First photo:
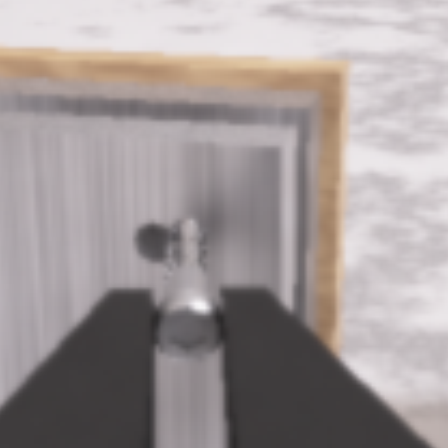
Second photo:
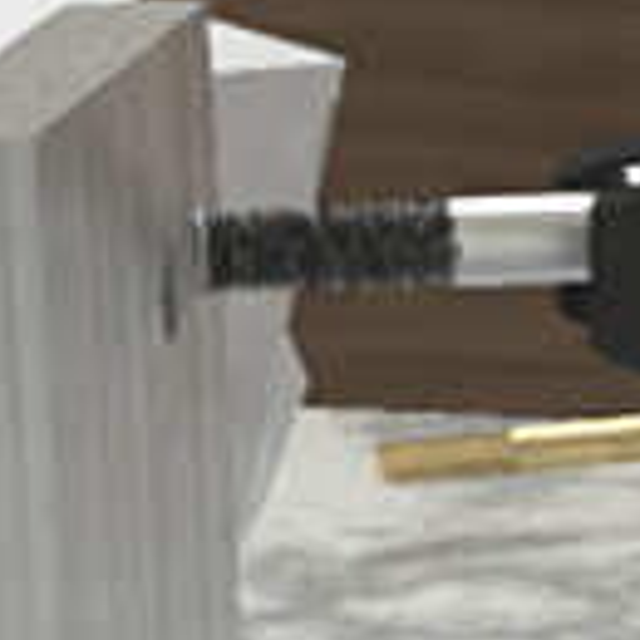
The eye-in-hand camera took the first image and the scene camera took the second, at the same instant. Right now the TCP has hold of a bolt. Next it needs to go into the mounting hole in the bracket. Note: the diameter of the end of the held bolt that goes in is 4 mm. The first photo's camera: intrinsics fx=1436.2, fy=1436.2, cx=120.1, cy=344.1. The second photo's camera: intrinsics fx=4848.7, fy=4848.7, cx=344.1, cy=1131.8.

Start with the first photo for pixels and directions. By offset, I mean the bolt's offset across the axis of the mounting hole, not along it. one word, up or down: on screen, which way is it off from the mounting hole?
up
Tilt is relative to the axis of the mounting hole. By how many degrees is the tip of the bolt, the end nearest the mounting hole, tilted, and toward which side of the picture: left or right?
15.9° to the left
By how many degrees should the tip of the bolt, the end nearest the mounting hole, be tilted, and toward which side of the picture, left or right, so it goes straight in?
15.9° to the right
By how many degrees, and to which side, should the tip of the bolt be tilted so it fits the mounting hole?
15.9° to the right
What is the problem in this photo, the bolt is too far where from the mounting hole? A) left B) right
B
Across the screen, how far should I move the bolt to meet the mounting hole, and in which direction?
3.5 mm to the left
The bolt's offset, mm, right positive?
3.5 mm
